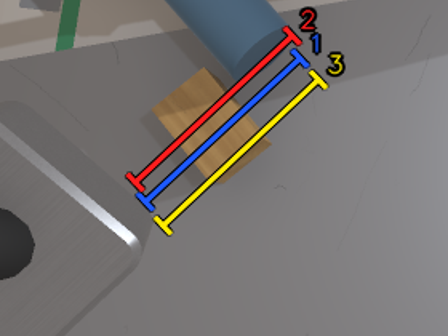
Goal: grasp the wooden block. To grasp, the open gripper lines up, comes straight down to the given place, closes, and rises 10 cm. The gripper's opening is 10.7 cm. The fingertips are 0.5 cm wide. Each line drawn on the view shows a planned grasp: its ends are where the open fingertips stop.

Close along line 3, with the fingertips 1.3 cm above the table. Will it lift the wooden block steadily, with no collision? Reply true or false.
true
